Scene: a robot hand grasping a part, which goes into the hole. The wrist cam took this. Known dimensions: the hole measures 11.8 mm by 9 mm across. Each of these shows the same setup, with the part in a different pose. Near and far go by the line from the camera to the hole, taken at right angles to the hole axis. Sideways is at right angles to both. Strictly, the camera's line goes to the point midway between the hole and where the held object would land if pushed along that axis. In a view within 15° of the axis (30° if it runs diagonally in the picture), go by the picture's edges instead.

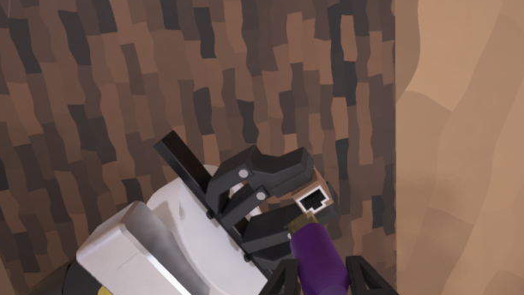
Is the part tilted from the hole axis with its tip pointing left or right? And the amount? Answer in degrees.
6° left

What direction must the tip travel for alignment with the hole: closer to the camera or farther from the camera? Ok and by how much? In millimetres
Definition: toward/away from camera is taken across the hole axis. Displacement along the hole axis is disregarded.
1.6 mm farther

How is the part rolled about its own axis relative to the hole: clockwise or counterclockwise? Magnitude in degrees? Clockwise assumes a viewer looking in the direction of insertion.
1° counterclockwise

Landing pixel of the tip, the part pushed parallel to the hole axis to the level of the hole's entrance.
[298, 199]

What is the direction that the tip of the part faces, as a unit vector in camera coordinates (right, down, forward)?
[-0.19, -0.24, 0.95]

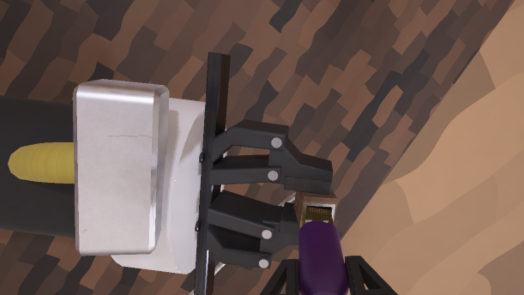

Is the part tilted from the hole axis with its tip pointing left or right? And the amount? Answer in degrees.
9° right

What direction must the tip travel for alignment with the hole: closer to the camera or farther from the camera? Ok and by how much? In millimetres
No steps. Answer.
1.6 mm farther

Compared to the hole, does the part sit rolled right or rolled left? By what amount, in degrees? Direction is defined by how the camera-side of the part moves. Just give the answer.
3° right

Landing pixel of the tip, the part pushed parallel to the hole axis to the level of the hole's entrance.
[315, 211]

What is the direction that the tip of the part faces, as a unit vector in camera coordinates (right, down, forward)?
[-0.03, -0.33, 0.94]

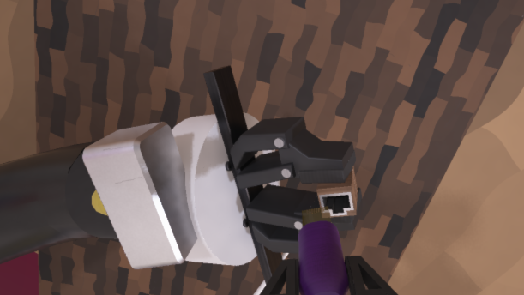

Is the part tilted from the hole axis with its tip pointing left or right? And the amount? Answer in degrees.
10° left

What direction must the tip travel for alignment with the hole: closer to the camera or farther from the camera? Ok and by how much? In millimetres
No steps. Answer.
4.6 mm closer

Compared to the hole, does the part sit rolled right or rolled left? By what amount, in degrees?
1° right

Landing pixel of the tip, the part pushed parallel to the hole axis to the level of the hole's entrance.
[318, 207]

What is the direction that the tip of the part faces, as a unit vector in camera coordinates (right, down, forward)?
[-0.03, -0.33, 0.94]

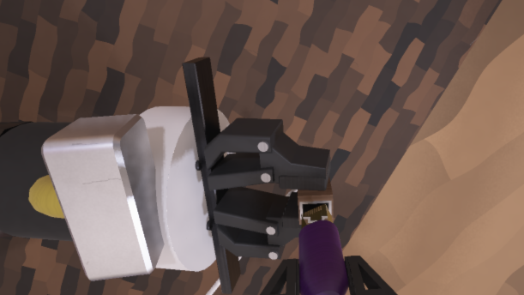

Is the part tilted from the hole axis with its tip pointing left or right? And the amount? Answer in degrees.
0°

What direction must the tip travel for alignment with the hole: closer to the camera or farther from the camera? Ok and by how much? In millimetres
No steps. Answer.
0.0 mm

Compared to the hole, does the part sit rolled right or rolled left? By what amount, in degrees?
23° left

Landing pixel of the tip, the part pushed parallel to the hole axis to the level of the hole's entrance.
[315, 209]

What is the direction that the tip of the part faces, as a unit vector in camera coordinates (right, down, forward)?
[-0.03, -0.33, 0.94]

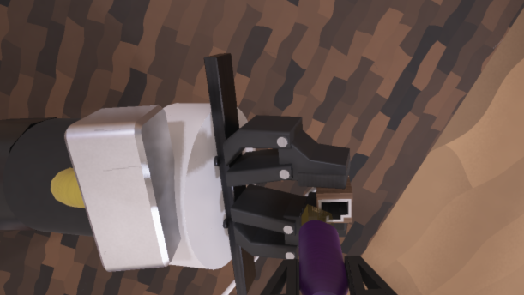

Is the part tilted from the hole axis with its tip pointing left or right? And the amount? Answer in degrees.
3° left

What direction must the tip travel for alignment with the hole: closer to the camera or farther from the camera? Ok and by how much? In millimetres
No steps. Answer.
2.3 mm closer

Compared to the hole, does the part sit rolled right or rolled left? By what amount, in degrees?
27° right

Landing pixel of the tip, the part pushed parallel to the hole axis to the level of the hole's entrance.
[316, 214]

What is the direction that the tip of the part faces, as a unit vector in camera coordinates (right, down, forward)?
[-0.03, -0.33, 0.94]

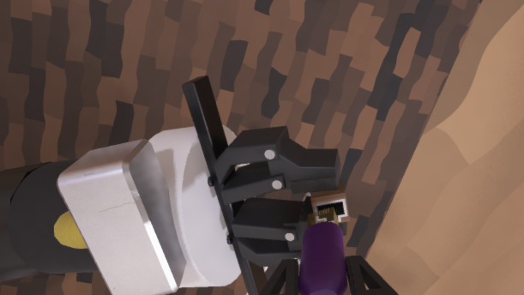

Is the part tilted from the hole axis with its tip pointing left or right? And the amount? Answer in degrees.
4° right

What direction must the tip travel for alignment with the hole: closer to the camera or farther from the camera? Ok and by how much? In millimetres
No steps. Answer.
0.5 mm closer

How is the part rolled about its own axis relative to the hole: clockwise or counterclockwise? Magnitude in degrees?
9° counterclockwise

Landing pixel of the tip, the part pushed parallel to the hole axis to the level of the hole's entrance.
[322, 212]

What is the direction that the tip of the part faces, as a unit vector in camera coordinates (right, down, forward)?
[0.04, -0.30, 0.95]

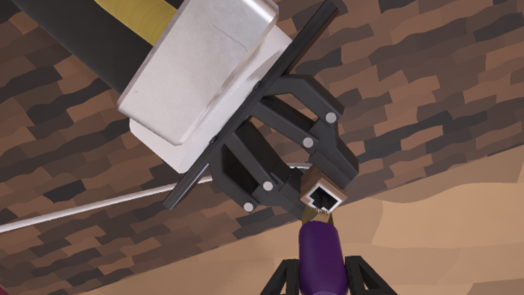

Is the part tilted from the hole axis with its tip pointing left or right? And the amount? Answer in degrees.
2° left

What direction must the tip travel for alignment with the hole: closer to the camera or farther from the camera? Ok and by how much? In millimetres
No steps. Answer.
3.8 mm closer

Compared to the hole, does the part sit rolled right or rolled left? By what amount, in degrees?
25° left

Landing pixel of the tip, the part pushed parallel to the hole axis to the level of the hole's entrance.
[316, 206]

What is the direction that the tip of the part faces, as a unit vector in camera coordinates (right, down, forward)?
[-0.03, -0.33, 0.94]

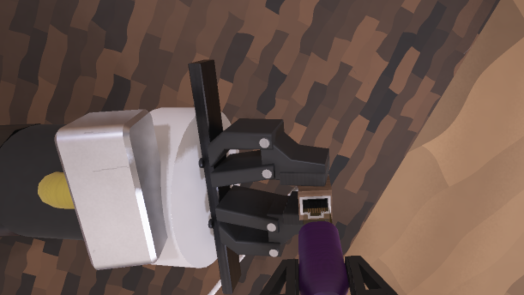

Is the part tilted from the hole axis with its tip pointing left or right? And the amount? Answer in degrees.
0°

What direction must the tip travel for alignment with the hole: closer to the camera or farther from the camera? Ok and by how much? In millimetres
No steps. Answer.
0.0 mm

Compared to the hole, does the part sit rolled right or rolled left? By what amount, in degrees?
0°

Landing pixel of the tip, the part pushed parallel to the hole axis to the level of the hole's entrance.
[315, 205]

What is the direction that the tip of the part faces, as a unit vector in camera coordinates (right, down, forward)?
[-0.03, -0.33, 0.94]
